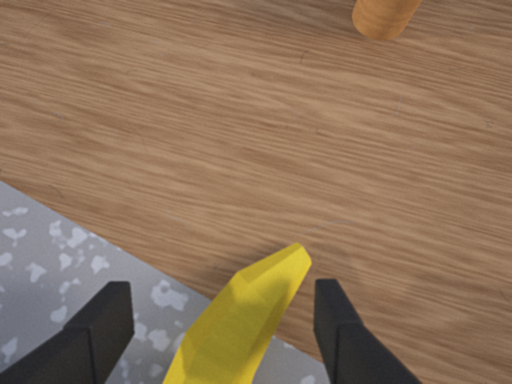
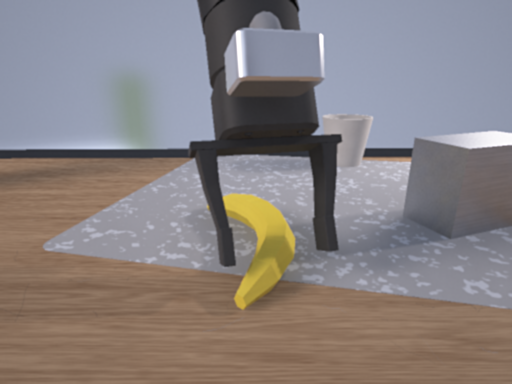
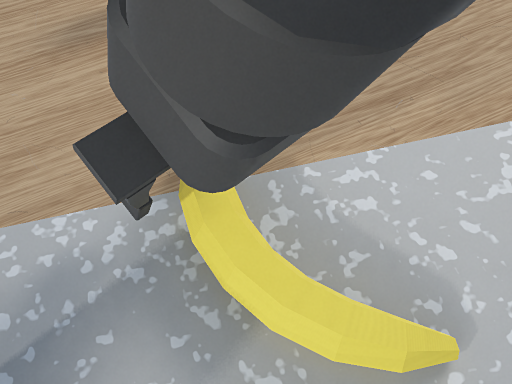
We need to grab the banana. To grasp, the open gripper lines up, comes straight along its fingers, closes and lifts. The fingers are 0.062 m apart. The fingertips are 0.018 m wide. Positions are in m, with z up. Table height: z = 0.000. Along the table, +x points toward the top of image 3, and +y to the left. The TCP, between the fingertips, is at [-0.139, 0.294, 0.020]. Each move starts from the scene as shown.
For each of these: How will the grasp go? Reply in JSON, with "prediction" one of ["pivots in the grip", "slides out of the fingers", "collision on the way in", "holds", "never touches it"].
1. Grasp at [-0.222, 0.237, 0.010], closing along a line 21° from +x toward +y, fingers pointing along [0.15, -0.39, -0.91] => {"prediction": "collision on the way in"}
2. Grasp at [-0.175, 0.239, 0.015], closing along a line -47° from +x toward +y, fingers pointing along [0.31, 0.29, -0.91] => {"prediction": "collision on the way in"}
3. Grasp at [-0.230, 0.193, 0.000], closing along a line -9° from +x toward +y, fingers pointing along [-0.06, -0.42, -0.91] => {"prediction": "collision on the way in"}
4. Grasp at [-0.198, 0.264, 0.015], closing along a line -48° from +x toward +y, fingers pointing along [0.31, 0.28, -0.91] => {"prediction": "holds"}
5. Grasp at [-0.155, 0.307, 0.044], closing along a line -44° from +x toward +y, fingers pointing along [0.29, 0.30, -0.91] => {"prediction": "never touches it"}
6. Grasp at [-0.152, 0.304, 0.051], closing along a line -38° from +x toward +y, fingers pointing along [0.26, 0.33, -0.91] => {"prediction": "never touches it"}
